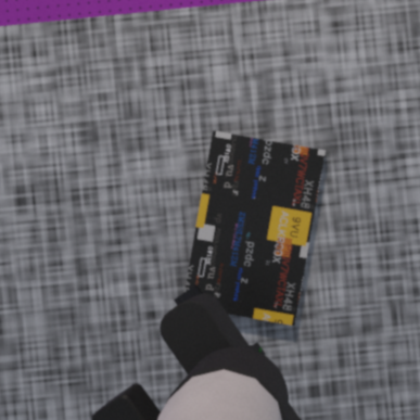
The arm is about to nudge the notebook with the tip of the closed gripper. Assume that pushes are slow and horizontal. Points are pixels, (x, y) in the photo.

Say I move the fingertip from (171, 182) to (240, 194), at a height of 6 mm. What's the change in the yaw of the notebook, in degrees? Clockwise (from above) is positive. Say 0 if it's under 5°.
17
